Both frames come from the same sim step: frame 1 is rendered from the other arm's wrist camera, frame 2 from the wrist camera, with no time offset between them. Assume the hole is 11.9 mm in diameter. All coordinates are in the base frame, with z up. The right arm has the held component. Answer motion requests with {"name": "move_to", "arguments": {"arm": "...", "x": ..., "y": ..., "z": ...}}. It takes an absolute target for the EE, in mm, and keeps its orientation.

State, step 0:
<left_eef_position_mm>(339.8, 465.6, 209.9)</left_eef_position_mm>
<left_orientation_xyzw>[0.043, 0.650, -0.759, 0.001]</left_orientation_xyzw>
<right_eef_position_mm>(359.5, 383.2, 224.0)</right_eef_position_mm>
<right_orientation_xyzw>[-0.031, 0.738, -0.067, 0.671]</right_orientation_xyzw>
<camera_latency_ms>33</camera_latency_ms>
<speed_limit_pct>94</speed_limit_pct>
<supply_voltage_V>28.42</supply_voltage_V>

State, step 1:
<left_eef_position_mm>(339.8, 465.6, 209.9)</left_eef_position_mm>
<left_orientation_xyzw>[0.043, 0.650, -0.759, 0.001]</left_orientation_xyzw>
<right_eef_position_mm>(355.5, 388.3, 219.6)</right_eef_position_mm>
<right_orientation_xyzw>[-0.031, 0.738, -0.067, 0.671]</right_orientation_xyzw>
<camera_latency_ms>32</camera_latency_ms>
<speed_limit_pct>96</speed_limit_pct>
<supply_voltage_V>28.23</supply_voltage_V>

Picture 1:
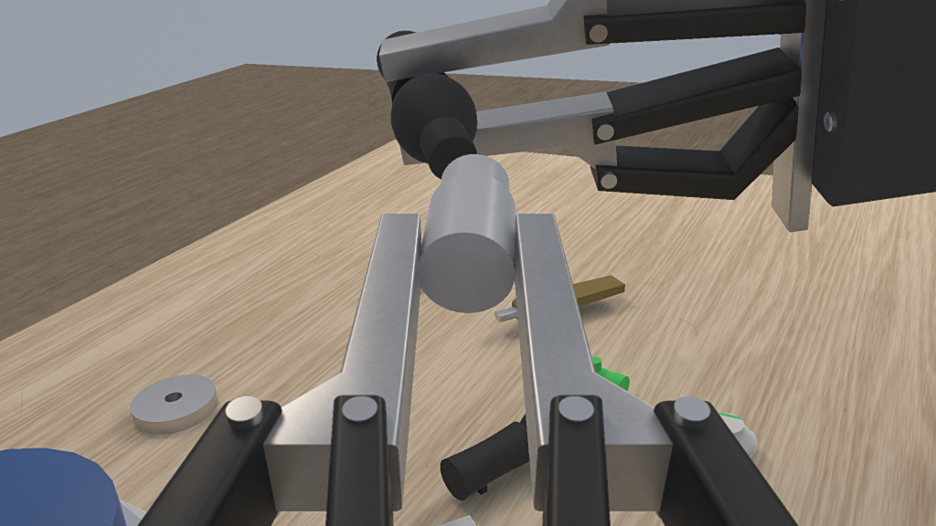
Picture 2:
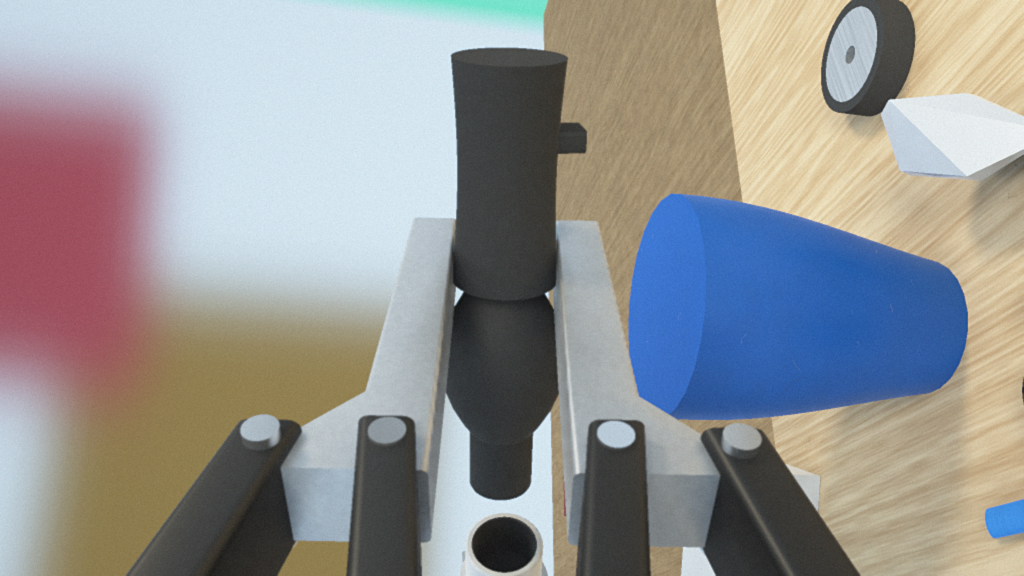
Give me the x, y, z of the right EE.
(355.5, 388.3, 219.6)
